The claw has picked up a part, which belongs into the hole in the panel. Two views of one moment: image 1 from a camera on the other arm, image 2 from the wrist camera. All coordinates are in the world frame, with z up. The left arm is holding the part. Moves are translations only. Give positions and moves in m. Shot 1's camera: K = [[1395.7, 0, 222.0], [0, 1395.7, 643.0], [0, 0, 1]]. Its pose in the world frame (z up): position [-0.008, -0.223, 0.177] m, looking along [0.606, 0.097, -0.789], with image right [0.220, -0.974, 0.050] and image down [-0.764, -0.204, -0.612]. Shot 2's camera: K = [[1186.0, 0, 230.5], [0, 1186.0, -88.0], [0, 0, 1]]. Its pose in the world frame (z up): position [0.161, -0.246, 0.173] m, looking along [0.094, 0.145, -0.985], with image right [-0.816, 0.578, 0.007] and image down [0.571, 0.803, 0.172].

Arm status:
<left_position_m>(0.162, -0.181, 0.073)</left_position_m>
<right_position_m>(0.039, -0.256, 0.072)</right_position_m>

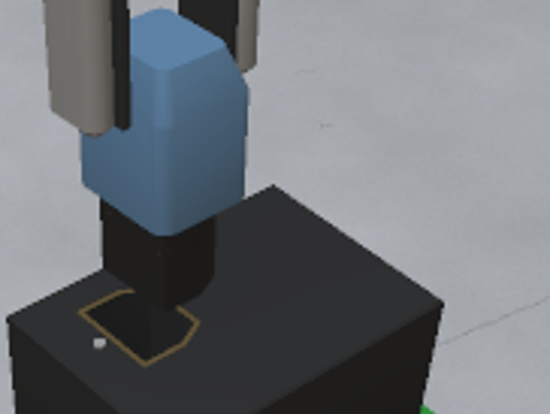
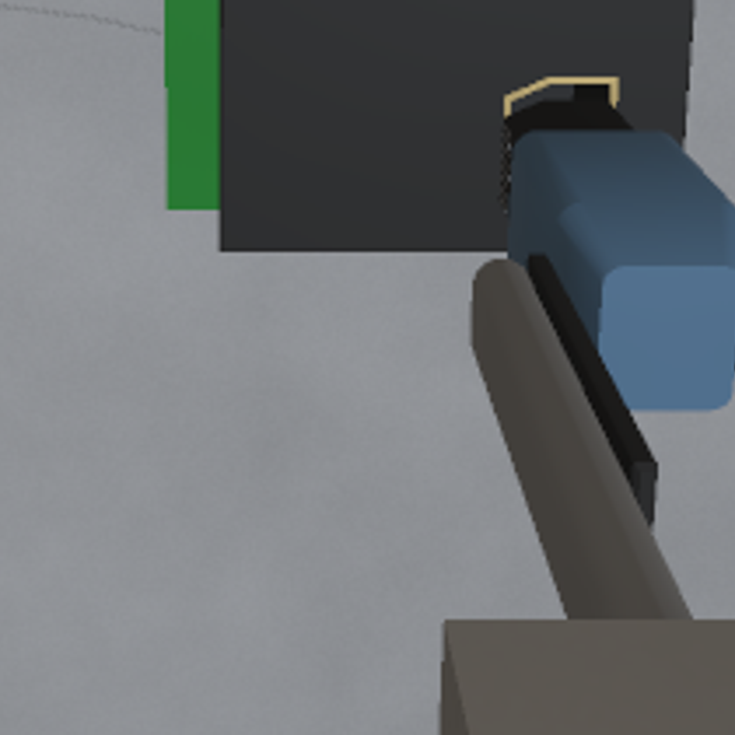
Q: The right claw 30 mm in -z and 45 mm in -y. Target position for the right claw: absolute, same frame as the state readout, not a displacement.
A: (0.039, -0.301, 0.042)
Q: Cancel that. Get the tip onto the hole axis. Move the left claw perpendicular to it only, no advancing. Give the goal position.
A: (0.160, -0.179, 0.073)
